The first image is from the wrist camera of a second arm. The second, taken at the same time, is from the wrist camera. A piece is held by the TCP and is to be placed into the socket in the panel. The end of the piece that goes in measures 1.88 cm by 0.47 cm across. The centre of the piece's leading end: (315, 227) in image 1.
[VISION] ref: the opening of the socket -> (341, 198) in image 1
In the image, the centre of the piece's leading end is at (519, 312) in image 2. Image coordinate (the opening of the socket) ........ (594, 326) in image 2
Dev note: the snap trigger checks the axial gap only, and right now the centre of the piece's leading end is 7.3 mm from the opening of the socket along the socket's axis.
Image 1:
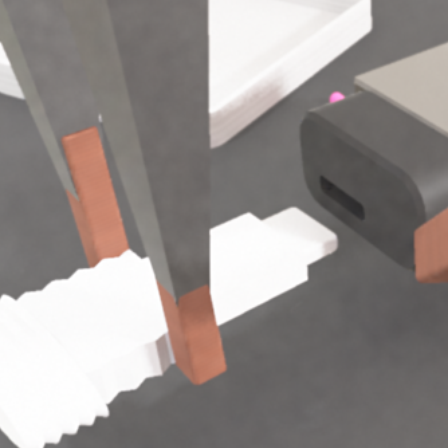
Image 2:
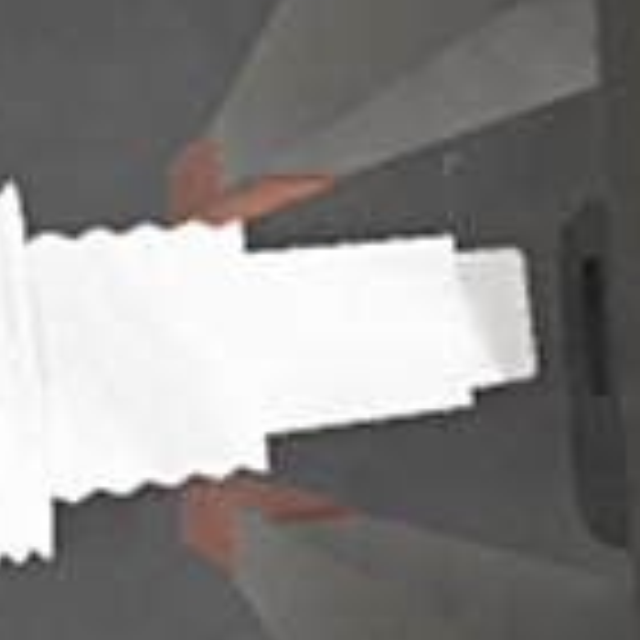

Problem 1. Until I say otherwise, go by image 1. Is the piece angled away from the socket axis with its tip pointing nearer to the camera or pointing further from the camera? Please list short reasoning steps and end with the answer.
If it were straight, the piece would be seen about 65° from end-on
It's seen about 60° from end-on
Its rear end leans 65 - 60 = 5° nearer to the camera, so its tip points further from the camera
So: further
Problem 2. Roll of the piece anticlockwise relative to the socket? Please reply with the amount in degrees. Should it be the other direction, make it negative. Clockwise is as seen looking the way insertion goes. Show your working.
Across its tip, its midline runs from (314, 220) to (315, 234)
Matched to the socket, that would run from (314, 220) to (315, 234)
So it's rolled about 0°
So: 0
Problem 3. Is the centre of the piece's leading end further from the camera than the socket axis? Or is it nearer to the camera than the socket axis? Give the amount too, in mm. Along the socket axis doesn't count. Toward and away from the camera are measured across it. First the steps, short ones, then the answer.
Image 1: tip at (315, 227), socket at (341, 198)
Image 2: tip at (519, 312), socket at (594, 326)
Let g be the gap along the axis, d the offset away from image 1's camera, and s the offset downward in image 1
s ≈ 4.1 mm
In image 1 it looks 9.6 mm out along the axis: 0.89 g + 0.46 d = 9.6
In image 2 it looks -2.4 mm across the axis (down is positive): -0.77 d + 0.64 s = -2.4
Solving: g = 7.4 mm, d = 6.5 mm
So: further, 6.5 mm
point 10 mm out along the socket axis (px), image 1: (309, 212)
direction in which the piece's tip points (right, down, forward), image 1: [0.71, -0.42, 0.56]
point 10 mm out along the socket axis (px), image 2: (531, 329)
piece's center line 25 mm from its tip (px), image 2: (365, 330)
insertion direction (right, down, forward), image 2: [0.96, -0.03, 0.26]
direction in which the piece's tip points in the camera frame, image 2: [0.95, -0.09, 0.31]
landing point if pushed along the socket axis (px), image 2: (564, 311)
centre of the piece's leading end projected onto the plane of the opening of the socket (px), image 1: (337, 217)
